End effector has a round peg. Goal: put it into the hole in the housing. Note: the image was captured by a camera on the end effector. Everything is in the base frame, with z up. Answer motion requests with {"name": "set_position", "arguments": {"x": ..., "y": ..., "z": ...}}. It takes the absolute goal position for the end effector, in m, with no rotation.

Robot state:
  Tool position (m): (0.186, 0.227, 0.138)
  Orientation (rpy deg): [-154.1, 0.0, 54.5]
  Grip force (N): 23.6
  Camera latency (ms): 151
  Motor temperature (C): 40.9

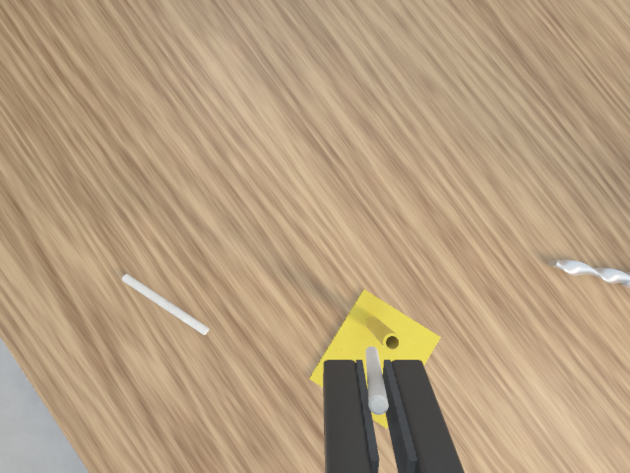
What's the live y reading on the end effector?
0.227

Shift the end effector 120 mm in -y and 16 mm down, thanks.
{"name": "set_position", "arguments": {"x": 0.186, "y": 0.107, "z": 0.122}}

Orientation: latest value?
[-154.1, 0.0, 54.5]
